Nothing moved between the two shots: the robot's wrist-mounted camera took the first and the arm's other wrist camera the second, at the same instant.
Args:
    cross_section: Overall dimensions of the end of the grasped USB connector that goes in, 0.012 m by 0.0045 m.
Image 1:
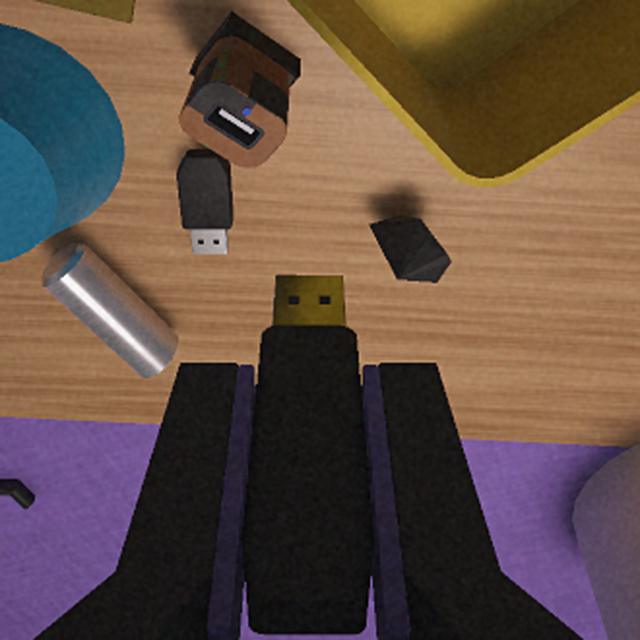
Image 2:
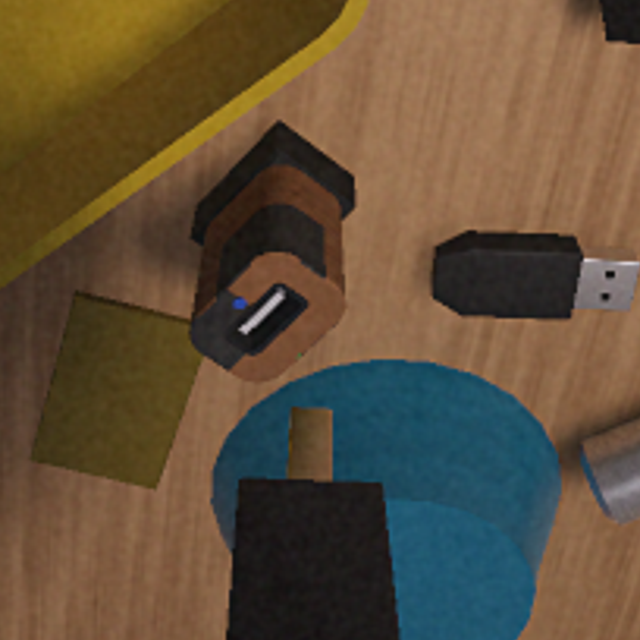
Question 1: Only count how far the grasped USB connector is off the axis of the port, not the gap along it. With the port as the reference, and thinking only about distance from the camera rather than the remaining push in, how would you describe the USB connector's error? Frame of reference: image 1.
Further from the camera than the target

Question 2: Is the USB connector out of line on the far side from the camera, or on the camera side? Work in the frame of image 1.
On the far side from the camera, 3.8 mm.

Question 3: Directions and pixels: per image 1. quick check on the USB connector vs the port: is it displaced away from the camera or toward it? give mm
away from the camera, 3.8 mm

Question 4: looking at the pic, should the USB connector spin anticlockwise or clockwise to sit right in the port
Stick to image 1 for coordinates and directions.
clockwise

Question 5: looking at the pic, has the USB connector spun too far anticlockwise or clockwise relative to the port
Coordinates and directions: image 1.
anticlockwise

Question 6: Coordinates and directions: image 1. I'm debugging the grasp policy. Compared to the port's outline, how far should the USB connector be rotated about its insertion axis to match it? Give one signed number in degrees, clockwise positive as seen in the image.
37.8°

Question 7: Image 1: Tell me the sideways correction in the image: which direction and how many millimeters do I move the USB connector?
Left, 18.7 mm
